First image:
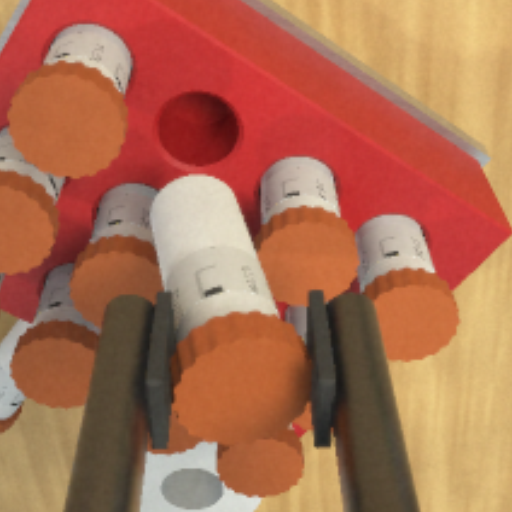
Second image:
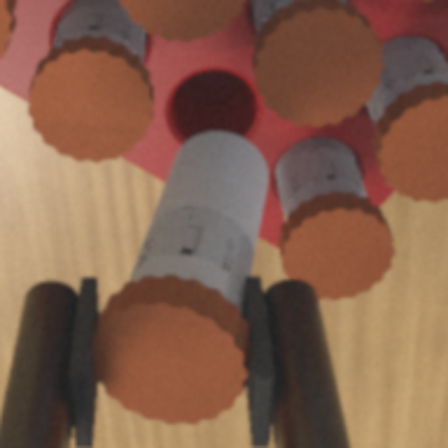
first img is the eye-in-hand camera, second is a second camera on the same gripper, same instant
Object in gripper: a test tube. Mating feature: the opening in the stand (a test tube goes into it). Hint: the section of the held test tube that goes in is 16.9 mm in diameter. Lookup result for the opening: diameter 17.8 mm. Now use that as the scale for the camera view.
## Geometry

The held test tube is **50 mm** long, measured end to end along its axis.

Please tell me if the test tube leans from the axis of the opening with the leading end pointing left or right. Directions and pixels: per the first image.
Left

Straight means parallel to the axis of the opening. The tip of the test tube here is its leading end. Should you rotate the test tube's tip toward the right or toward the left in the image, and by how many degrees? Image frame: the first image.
Toward the right, 11°

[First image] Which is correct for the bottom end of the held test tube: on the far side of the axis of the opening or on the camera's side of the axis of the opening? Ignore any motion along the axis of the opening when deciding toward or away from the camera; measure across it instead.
Far side

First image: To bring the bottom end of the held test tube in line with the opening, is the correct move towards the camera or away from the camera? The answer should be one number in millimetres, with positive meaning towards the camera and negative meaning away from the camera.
3

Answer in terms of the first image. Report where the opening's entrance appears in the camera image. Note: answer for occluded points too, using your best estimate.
[198, 133]

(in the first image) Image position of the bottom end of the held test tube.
[193, 210]

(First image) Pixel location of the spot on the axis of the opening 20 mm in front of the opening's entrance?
[194, 179]

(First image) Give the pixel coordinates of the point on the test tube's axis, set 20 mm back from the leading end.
[210, 271]

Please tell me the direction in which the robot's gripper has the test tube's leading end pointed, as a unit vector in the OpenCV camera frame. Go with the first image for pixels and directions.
[-0.20, -0.54, 0.82]

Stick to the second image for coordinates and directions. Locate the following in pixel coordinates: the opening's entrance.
[214, 112]

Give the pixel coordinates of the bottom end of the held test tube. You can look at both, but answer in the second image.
[220, 171]

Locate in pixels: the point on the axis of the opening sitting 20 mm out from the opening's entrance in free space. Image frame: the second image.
[218, 163]

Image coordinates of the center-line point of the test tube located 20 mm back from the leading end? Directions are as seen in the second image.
[202, 236]

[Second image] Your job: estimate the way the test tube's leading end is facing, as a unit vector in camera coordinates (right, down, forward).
[0.19, -0.53, 0.83]

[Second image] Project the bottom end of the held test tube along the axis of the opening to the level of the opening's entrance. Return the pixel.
[214, 100]

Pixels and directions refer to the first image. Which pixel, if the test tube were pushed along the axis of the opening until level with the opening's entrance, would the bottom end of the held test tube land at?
[198, 143]
